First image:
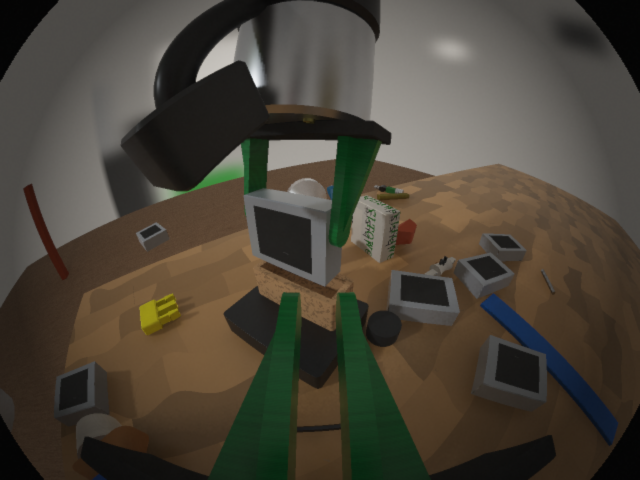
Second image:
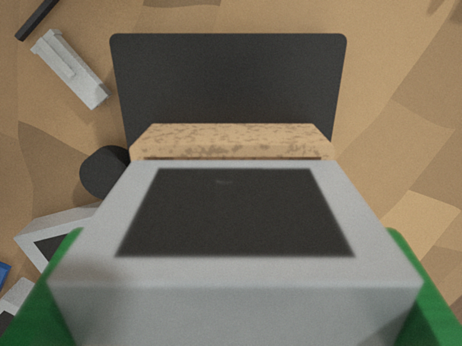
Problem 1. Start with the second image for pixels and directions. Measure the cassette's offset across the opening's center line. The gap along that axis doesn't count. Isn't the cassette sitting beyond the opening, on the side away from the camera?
No
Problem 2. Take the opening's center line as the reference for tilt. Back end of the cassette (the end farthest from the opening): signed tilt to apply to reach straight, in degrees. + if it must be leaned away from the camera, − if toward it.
-3°
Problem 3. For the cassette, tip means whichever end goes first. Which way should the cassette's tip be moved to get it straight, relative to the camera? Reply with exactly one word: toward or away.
away
